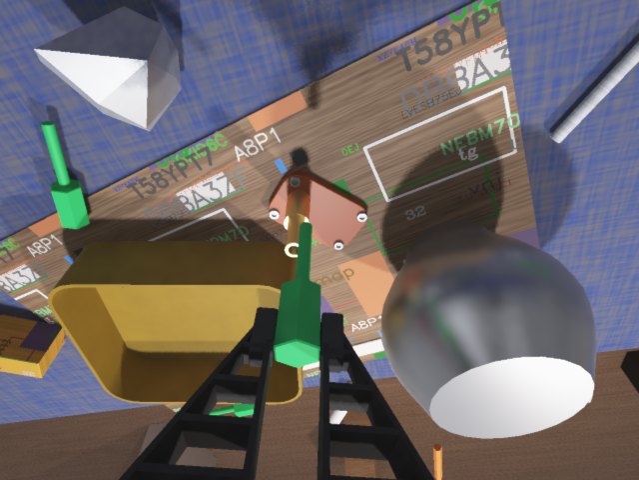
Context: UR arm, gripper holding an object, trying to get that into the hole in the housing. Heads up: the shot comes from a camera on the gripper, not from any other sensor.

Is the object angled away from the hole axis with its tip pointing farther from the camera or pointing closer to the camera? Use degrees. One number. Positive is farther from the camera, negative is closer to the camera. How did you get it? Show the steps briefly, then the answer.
Tip at [306, 226]
50 mm back along its center line: [299, 319]
If it were straight, that would be at [300, 314]
The difference has a component of 5.3 px farther from the camera
At about 1.92 px/mm, that's 5.3 / 1.92 = 2.8 mm
Its tail end leans asin(2.8 / 50) = 3° that way, so its tip points closer to the camera
Final answer: -3
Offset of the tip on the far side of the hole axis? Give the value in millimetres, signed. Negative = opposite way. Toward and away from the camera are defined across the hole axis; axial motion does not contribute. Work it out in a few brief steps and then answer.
Tip at [306, 226], hole at [294, 250]
Gap along the axis ≈ 9.8 mm
Pushed straight in, it lands at [306, 214]
Its miss has a component of 37.1 px closer to the camera
Scale that way ≈ 1.65 px/mm
Offset = 37.1 / 1.65 = 22.5 mm
Final answer: -22.5
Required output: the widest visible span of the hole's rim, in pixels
12
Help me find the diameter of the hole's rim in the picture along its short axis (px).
9
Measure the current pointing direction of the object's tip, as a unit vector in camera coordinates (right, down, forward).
[0.02, -0.66, 0.75]
